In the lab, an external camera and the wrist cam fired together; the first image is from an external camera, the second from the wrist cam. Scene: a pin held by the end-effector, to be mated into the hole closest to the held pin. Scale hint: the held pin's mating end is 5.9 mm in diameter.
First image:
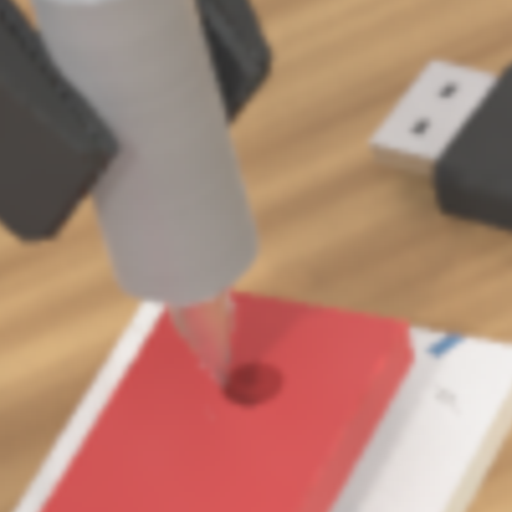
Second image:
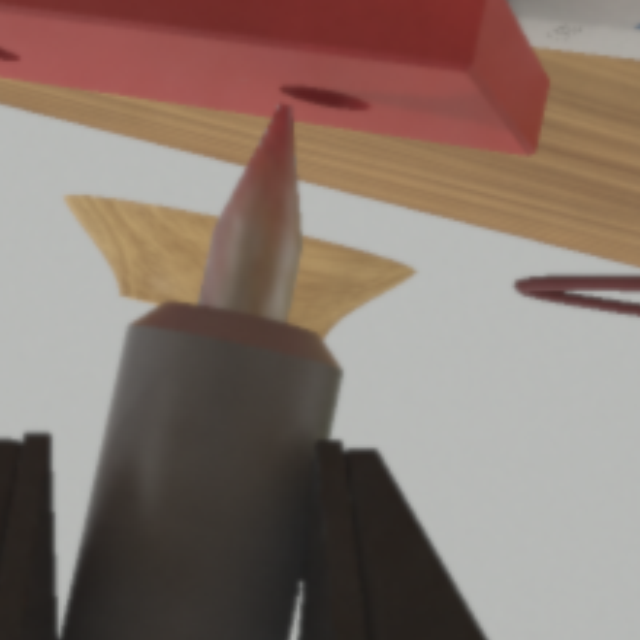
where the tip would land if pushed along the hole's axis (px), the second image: x=289, y=86
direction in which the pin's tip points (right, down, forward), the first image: [0.15, 0.68, 0.72]
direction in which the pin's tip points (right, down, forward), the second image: [0.21, -0.97, 0.12]
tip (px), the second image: x=285, y=105
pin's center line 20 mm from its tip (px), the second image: x=223, y=404
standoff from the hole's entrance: 0.13 cm
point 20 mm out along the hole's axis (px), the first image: x=216, y=231
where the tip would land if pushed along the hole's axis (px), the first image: x=225, y=393
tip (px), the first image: x=222, y=383
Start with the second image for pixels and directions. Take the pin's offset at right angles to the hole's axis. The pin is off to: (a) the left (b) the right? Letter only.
a
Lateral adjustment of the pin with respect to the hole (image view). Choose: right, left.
Right
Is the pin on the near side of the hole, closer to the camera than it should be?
Yes
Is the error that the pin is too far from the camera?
No
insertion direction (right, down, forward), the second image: [0.21, -0.98, 0.06]
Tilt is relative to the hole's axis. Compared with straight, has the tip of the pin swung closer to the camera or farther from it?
farther
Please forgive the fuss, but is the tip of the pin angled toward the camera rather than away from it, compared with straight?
No
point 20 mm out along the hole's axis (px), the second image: x=263, y=391
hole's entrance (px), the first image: x=252, y=384
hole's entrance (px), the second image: x=325, y=98
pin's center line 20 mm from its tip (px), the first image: x=177, y=225
